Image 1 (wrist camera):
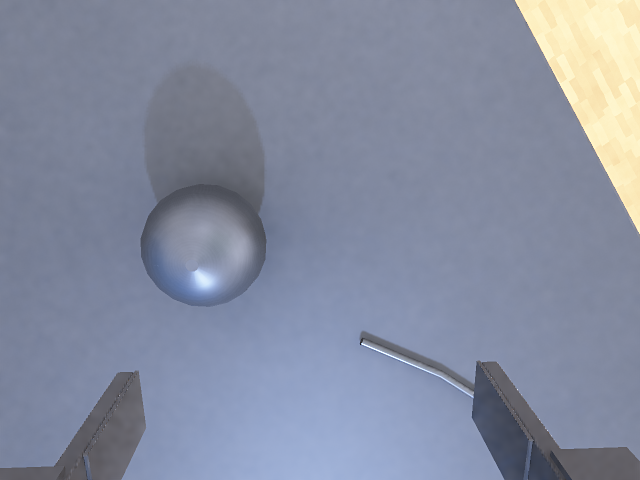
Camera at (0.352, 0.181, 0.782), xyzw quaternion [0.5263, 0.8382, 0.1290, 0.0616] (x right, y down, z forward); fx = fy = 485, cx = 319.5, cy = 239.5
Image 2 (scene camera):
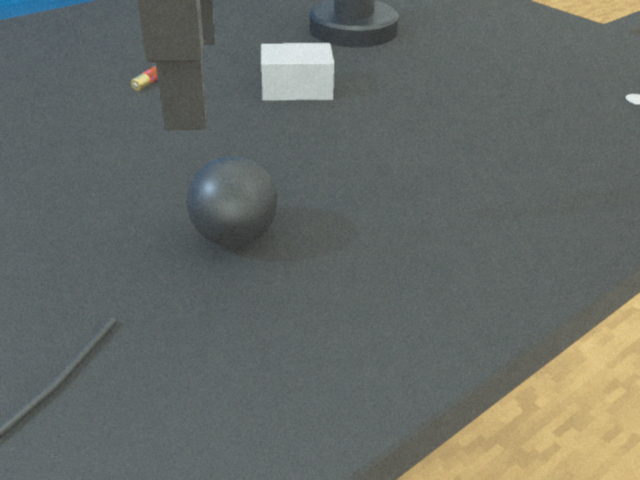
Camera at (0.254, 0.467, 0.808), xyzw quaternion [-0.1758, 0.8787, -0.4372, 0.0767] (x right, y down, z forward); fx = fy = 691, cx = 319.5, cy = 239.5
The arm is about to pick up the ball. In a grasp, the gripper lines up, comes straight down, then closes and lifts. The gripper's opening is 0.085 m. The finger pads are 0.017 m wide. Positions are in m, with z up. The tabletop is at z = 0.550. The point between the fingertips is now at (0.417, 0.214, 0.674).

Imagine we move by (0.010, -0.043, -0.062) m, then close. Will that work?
No
